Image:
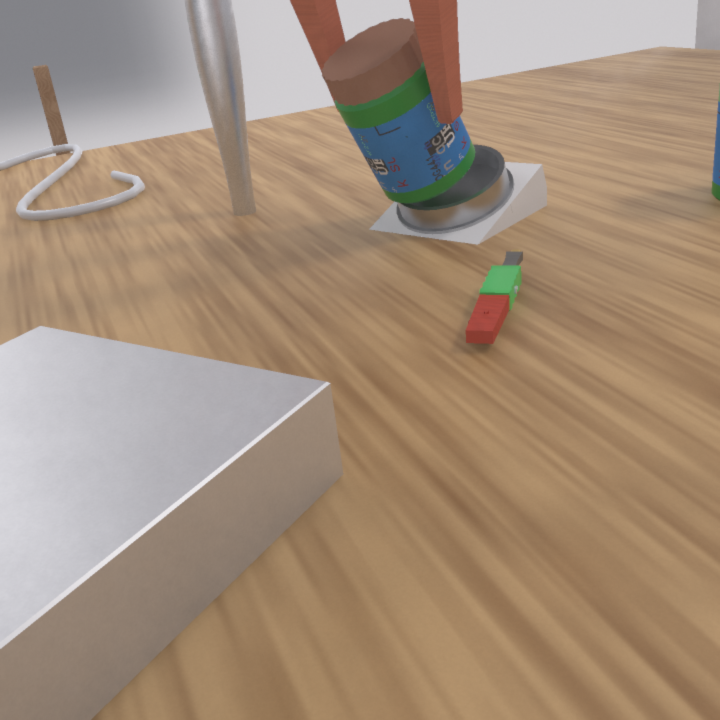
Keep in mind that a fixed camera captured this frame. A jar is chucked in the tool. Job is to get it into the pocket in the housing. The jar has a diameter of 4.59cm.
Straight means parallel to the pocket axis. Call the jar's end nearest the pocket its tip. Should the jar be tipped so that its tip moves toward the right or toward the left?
Its tip should move toward the left.
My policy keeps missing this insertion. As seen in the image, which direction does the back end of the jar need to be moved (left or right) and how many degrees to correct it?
Right, 8 degrees
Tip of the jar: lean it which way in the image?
Left
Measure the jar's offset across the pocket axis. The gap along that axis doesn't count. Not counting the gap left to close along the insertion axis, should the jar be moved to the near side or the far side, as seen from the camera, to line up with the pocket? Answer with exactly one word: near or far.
near
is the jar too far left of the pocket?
yes
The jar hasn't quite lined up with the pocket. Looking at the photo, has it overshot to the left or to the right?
It has overshot to the left.
